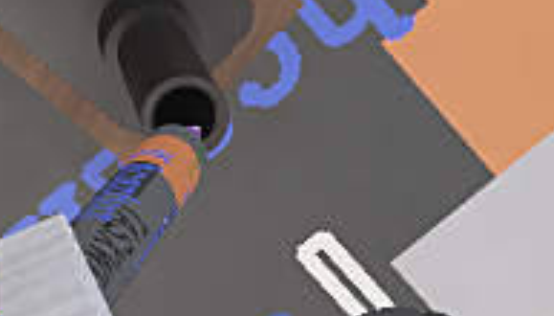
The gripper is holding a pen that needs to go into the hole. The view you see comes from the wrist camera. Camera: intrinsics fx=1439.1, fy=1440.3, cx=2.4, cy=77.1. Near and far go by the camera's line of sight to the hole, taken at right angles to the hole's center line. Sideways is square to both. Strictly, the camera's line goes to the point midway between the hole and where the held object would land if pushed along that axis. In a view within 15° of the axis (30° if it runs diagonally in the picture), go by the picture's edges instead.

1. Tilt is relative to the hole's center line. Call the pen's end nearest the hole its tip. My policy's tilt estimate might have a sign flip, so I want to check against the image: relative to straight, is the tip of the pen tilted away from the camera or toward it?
The tip is tilted away from the camera.
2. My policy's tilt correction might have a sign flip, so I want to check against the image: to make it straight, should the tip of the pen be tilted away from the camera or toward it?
The tip should be tilted toward the camera.
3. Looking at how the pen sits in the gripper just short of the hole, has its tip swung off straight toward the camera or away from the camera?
Its tip has swung 11° away from the camera.
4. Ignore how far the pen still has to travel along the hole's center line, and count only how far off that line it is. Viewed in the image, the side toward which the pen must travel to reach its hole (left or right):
Left
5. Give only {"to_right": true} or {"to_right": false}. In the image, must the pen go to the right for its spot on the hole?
{"to_right": false}
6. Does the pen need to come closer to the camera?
No.
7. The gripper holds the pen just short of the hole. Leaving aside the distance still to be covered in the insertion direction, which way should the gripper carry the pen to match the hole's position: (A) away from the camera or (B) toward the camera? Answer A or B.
A
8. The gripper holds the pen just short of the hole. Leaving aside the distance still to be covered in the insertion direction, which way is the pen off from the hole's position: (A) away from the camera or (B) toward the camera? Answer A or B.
B
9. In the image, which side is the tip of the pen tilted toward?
Right
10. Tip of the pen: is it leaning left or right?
Right.
